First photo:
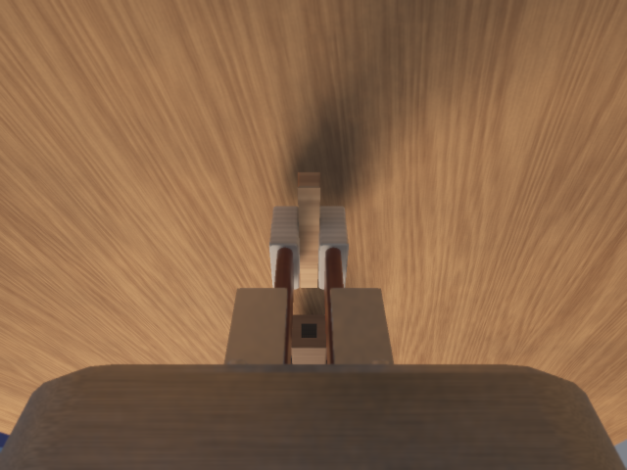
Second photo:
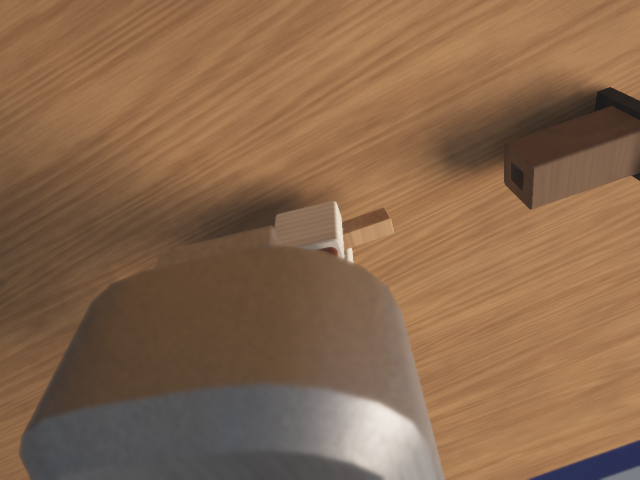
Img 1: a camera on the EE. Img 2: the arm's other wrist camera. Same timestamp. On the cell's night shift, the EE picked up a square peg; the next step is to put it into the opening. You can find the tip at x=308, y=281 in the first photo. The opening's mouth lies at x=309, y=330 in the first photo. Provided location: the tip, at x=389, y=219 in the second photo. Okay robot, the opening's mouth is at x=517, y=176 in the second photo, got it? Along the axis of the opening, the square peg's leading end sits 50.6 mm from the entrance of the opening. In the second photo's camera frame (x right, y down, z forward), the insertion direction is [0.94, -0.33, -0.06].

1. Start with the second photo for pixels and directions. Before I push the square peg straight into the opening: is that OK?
Yes. It's lined up and straight, so slide it straight in.
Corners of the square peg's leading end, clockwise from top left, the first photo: x=301, y=275, x=316, y=275, x=316, y=287, x=301, y=287
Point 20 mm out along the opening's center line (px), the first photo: x=309, y=313
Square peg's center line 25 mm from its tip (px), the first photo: x=308, y=248
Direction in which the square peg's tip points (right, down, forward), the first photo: [0.00, 0.62, 0.78]
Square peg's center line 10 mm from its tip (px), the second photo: x=365, y=228
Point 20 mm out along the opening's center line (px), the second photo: x=466, y=194
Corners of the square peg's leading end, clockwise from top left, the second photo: x=385, y=208, x=390, y=218, x=393, y=231, x=388, y=221
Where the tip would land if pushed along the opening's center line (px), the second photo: x=516, y=176
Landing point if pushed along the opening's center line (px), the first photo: x=308, y=330
